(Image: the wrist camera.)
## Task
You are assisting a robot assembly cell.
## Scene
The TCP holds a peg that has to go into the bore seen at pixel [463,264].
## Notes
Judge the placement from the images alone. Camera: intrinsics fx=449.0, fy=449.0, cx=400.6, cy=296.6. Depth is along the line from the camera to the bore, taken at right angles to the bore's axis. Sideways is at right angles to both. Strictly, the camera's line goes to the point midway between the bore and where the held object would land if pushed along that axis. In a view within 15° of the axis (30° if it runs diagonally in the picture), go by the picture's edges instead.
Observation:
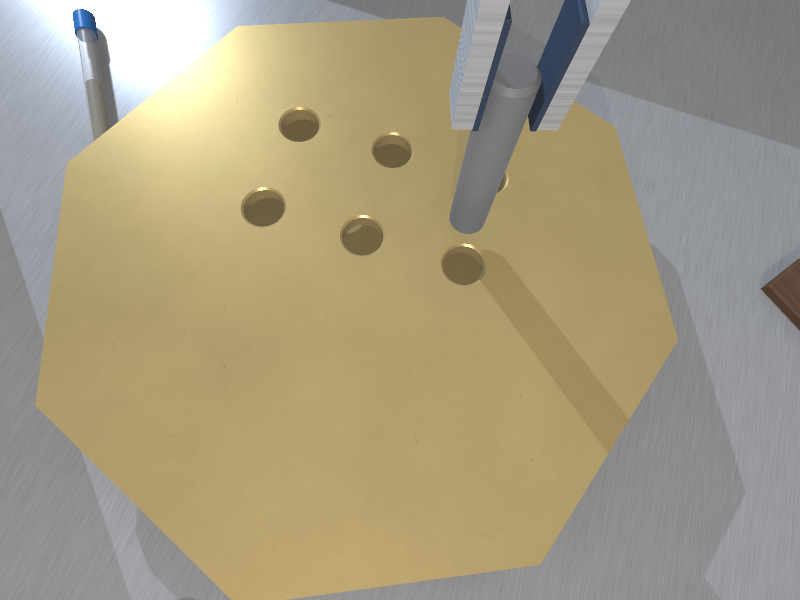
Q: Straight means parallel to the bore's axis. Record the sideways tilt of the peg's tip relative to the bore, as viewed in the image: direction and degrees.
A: Right, 2°
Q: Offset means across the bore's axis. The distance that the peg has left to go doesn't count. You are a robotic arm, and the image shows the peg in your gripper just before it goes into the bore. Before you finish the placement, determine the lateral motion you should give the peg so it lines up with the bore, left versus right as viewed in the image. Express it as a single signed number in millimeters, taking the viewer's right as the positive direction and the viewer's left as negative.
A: +5.7 mm
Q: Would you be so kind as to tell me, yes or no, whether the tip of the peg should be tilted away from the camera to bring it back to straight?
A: Yes
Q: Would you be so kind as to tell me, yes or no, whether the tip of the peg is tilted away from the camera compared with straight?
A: No
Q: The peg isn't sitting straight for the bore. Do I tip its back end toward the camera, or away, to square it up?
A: Toward
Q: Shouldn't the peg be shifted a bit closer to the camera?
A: Yes
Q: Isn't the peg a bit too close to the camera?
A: No
